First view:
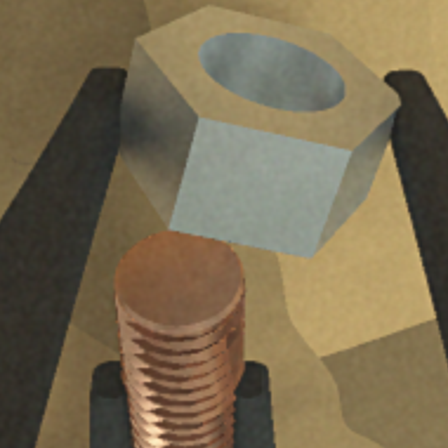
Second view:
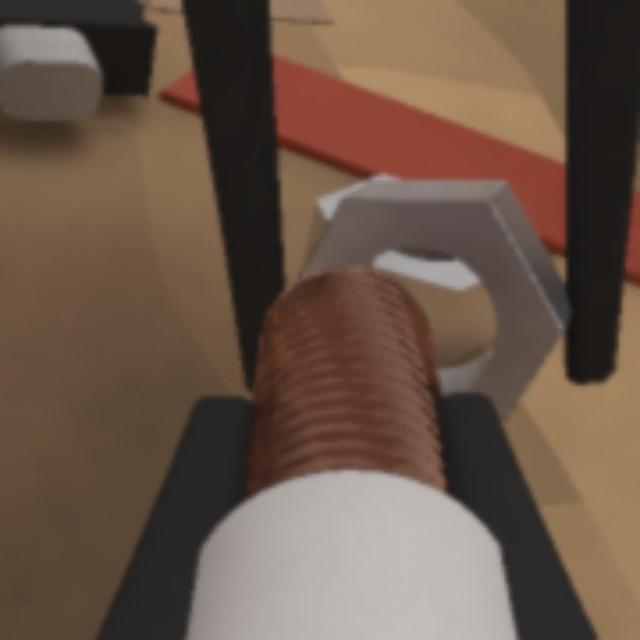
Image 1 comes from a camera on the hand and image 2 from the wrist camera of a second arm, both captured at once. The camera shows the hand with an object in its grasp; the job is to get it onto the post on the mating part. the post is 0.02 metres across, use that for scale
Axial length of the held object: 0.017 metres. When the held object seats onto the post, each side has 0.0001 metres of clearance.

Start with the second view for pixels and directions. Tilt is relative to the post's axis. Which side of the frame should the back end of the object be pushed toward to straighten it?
Left
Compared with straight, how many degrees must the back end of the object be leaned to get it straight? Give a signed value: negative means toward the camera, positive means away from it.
-10.0°
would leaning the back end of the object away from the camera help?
no
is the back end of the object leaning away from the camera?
yes
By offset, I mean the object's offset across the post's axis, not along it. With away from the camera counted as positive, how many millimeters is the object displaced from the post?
5.4 mm
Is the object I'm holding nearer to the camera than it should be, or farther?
It's farther than it should be.
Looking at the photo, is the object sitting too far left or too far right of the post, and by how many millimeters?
Too far right, 8.4 mm
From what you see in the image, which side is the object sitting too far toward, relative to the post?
The right
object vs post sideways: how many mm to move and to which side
8.4 mm, left
